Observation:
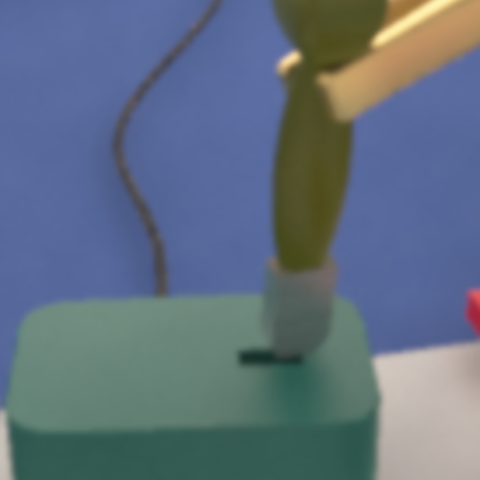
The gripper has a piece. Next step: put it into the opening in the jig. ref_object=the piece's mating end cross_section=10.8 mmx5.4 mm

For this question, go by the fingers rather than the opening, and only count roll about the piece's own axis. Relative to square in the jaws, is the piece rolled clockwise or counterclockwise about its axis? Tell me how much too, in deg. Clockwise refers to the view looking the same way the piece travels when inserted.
Clockwise, 9 degrees
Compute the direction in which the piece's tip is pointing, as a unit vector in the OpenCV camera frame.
[0.06, 0.71, 0.70]
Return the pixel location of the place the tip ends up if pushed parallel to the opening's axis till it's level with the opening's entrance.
(293, 352)
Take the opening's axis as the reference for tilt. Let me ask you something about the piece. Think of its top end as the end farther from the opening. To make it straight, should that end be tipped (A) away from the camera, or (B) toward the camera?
A
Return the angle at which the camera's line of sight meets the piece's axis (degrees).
49 degrees
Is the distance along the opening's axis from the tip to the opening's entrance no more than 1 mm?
Yes
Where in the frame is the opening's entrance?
(269, 356)
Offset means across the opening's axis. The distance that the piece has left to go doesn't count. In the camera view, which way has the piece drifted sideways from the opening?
To the right
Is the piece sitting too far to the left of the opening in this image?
No
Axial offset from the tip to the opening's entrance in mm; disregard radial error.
1 mm
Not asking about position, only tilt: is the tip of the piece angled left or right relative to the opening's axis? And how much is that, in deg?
Left, 4 degrees
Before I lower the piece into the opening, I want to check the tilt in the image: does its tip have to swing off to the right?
Yes
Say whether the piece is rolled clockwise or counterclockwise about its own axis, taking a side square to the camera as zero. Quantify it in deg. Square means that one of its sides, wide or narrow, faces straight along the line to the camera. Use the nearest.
Counterclockwise, 26 degrees
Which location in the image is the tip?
(293, 349)
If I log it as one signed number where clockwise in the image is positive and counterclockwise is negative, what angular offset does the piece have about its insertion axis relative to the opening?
-18°
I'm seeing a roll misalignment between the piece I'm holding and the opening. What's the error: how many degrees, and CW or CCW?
18° CCW
